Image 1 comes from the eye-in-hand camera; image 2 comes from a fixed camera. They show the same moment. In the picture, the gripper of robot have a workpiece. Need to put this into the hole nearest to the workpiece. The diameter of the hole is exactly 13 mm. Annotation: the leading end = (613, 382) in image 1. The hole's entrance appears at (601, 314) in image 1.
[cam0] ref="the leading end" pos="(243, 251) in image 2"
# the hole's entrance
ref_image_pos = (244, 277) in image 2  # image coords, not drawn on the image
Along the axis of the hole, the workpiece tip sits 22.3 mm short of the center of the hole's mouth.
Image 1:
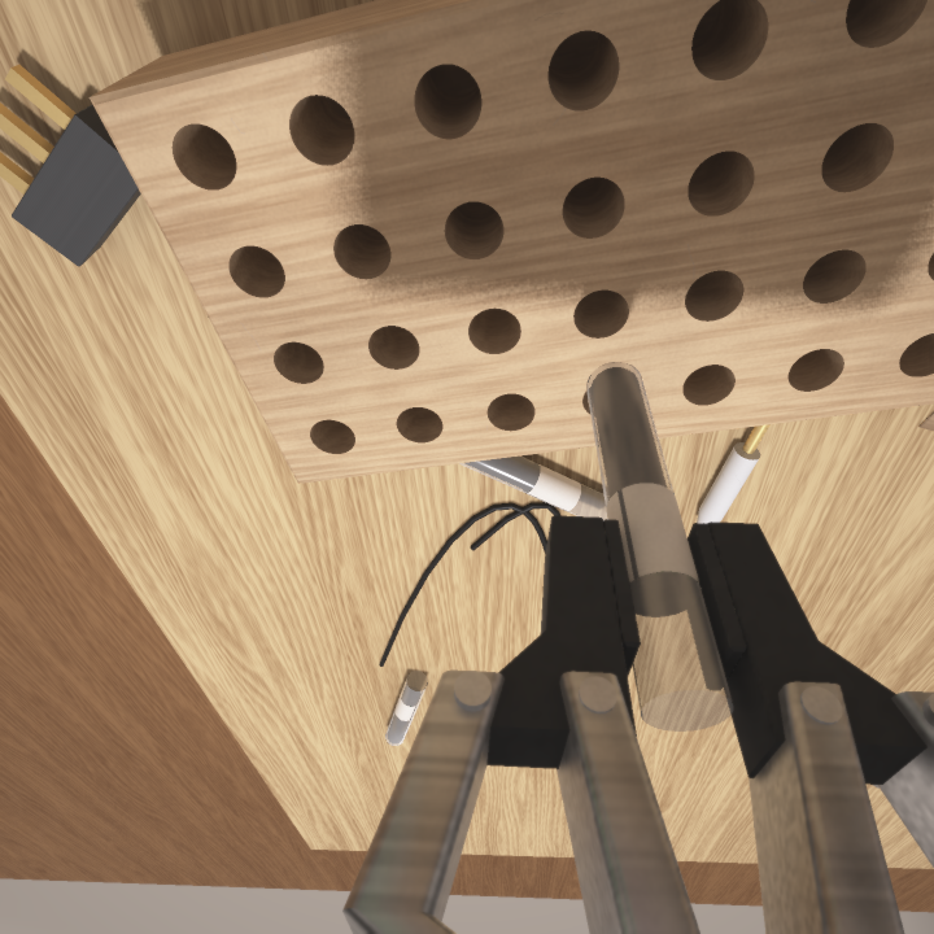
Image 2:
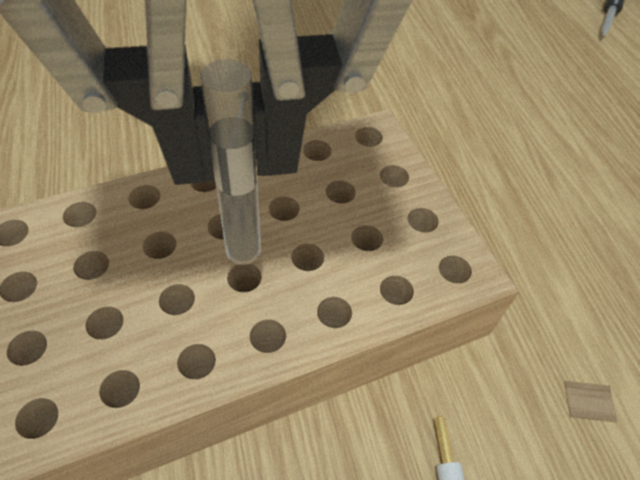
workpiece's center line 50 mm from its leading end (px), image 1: (655, 569)
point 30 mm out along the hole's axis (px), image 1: (618, 391)
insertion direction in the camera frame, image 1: [0.04, -0.68, 0.73]
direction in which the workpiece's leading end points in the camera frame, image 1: [0.04, -0.68, 0.73]
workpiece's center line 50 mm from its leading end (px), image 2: (233, 146)
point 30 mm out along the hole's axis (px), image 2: (239, 230)
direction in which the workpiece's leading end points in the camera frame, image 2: [-0.06, 0.58, 0.81]
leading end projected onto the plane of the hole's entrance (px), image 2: (247, 285)
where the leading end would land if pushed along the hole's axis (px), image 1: (601, 327)

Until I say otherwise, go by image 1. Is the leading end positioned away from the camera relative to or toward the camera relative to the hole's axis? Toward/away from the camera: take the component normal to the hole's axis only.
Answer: away

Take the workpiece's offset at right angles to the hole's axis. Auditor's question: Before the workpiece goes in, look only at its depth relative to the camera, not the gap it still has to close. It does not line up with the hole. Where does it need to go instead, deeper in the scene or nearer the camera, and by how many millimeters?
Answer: Nearer the camera, 3 mm

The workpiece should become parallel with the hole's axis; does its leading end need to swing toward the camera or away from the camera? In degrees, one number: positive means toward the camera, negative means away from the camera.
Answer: 0

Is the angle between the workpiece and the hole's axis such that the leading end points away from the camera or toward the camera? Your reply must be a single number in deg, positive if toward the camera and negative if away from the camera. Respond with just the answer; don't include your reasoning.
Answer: 0
